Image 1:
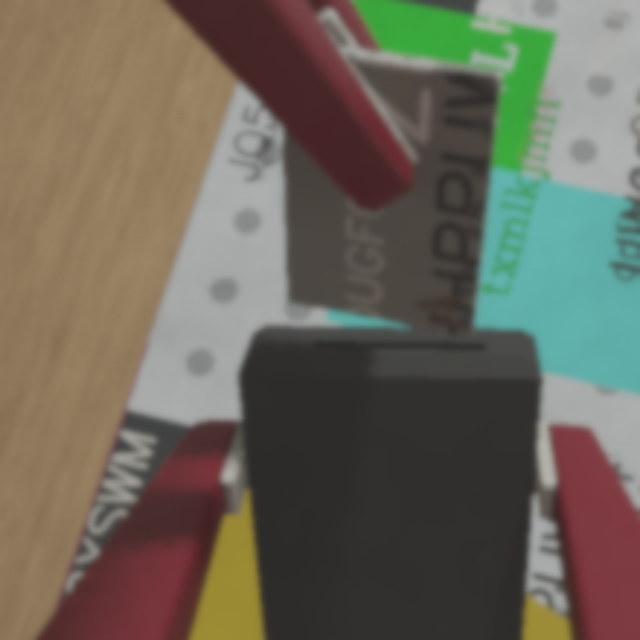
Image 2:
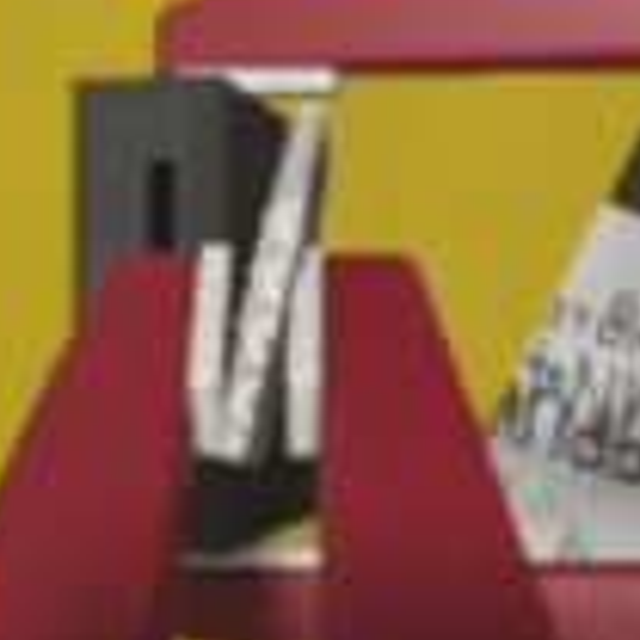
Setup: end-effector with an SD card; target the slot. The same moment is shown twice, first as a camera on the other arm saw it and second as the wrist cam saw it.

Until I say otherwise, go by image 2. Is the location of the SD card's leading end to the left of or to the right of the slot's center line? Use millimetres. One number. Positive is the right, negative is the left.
12.3
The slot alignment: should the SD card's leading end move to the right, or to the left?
left
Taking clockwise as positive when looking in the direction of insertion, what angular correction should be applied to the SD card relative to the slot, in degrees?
-13.4°
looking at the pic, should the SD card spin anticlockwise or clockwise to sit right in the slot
anticlockwise
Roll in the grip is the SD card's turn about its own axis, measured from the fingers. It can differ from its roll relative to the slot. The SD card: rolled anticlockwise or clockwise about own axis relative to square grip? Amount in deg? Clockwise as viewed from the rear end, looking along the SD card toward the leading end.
clockwise, 13.4°
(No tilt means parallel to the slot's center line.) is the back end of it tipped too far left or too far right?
right
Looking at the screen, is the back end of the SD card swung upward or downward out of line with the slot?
upward
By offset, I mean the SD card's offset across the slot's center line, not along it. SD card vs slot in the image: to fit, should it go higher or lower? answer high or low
high
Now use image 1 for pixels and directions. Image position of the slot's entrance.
(399, 345)
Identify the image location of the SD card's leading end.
(380, 316)
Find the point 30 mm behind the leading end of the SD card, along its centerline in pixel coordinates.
(389, 75)
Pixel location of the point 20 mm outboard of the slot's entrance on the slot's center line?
(399, 205)
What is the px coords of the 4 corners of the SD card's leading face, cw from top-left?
(292, 295), (474, 330), (471, 339), (286, 303)
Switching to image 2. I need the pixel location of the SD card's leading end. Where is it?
(283, 319)
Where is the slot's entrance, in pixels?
(162, 300)
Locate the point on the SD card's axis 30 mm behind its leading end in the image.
(270, 283)
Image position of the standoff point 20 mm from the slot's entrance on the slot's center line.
(104, 292)
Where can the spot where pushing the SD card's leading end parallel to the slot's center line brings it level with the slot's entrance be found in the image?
(302, 322)
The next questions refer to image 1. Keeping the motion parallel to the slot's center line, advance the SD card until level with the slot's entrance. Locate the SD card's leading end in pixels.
(381, 385)
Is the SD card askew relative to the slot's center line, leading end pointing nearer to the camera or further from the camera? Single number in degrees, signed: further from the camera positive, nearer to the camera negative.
8.2
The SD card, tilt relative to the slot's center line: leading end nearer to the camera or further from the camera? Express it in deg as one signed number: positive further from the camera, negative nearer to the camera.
8.2
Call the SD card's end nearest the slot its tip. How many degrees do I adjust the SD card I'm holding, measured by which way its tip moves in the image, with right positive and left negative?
2.8°
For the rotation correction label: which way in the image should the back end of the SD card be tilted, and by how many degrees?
Left, 2.8°
